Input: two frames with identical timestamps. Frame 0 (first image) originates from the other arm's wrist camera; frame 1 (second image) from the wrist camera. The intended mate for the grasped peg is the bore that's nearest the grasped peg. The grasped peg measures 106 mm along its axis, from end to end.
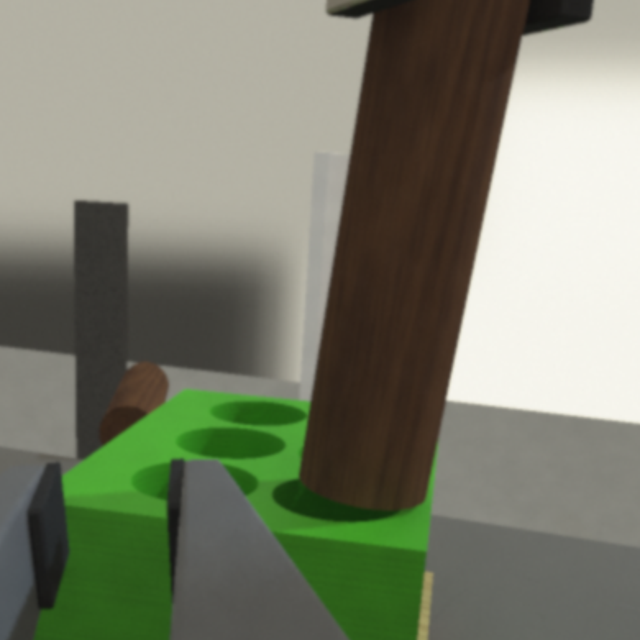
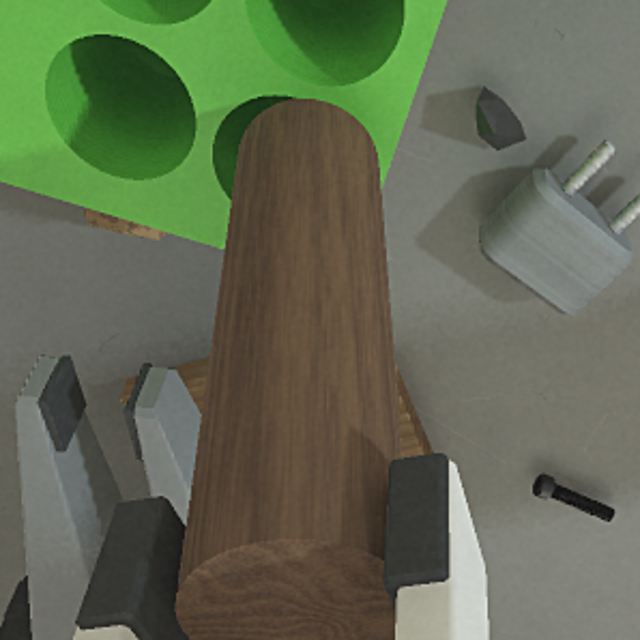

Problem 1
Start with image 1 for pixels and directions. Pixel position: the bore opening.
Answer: (337, 497)

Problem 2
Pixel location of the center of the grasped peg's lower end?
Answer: (362, 484)

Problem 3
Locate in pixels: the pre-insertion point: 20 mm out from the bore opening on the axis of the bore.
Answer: (344, 408)

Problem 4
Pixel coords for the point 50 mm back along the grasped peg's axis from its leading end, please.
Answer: (404, 253)

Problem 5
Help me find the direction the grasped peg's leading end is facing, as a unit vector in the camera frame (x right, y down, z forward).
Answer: [-0.14, 0.94, 0.30]

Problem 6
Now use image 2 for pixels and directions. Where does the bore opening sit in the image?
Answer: (283, 165)

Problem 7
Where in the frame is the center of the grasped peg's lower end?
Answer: (309, 167)

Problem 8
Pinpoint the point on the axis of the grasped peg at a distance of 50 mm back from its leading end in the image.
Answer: (304, 322)

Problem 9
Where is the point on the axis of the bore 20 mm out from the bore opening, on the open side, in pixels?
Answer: (270, 215)

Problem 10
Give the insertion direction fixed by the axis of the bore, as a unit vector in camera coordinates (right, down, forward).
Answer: [0.00, -0.70, 0.71]

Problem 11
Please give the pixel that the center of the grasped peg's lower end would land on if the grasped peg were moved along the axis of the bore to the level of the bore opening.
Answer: (310, 161)

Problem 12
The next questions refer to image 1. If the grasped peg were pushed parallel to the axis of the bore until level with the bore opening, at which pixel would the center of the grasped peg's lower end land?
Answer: (361, 496)

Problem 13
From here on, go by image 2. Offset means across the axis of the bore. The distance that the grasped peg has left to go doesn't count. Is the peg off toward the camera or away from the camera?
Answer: toward the camera

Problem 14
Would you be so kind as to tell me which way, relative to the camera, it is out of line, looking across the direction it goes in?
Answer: Toward the camera

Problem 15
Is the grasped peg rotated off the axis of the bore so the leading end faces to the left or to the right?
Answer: left

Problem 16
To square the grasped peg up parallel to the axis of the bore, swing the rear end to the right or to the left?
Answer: left

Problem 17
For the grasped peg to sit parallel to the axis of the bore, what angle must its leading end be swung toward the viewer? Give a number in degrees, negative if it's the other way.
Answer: -1

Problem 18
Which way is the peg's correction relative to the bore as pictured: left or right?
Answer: Left
